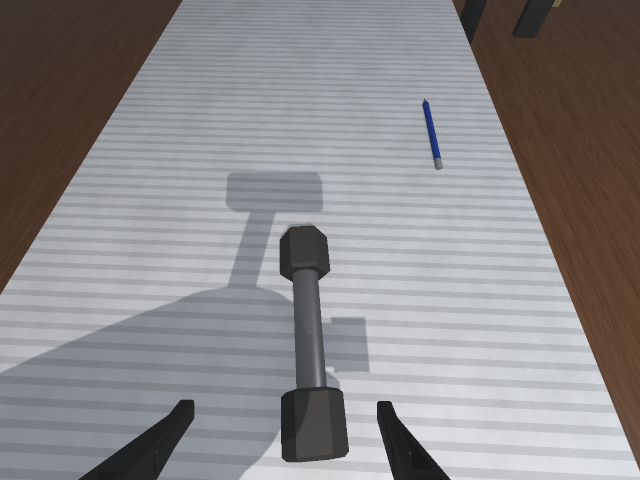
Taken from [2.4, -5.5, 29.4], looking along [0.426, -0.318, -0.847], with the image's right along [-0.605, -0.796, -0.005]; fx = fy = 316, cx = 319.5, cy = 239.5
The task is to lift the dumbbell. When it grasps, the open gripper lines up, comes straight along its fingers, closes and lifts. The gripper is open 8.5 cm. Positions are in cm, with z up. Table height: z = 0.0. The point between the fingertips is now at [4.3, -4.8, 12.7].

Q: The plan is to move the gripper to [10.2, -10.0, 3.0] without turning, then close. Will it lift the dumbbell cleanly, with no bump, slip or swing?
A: No.

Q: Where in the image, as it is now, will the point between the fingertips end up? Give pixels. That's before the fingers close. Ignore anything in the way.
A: [308, 315]
